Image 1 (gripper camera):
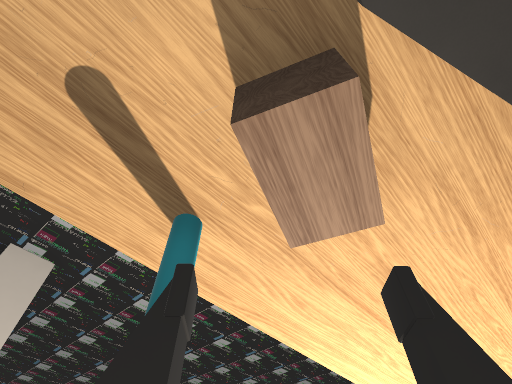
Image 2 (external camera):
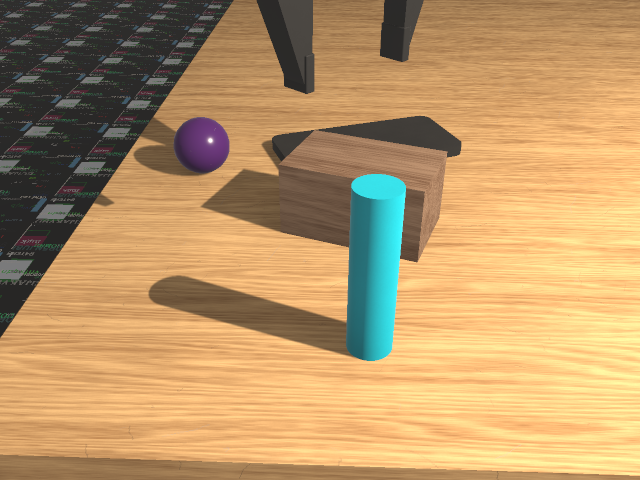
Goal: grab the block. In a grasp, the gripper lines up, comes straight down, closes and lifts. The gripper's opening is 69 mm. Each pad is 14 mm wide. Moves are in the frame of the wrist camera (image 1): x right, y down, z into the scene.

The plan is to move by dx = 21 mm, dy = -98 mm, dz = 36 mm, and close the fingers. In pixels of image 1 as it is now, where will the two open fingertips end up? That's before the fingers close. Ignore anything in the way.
(254, 52) and (396, 55)

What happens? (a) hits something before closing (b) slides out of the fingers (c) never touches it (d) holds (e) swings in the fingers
b

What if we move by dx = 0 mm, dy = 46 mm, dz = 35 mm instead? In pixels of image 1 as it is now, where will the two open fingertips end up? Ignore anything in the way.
(211, 352) and (354, 353)

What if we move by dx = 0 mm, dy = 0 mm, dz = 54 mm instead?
(216, 249) and (342, 250)

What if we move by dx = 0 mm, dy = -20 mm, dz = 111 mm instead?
(226, 206) and (320, 207)

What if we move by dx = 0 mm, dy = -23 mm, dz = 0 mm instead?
(196, 213) and (385, 215)

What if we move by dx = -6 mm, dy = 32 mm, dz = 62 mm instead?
(207, 303) and (328, 304)

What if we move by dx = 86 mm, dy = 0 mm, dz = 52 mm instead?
(377, 249) and (503, 251)

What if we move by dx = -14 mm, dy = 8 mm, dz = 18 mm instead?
(171, 284) and (334, 286)
